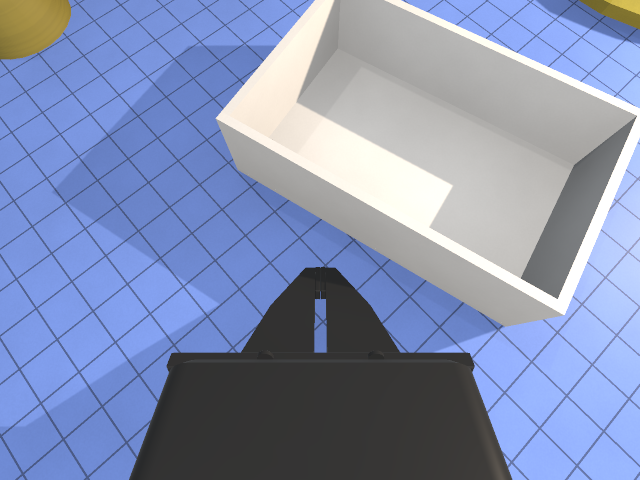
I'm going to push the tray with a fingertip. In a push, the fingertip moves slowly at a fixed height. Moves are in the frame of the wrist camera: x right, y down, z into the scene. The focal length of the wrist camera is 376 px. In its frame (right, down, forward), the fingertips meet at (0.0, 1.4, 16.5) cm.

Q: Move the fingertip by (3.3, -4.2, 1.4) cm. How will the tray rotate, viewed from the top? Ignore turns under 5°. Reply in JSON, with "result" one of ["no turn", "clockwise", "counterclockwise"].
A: {"result": "no turn"}

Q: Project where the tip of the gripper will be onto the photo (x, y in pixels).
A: (390, 180)

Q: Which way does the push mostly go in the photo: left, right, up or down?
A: up

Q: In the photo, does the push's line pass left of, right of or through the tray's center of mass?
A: Through it

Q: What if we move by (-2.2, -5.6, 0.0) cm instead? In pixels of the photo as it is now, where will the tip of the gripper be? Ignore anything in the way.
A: (271, 142)

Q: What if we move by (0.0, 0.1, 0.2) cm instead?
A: (320, 273)

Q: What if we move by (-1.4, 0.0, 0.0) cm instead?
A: (288, 270)

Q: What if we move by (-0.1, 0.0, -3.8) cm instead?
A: (318, 280)

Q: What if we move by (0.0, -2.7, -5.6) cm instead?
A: (320, 194)
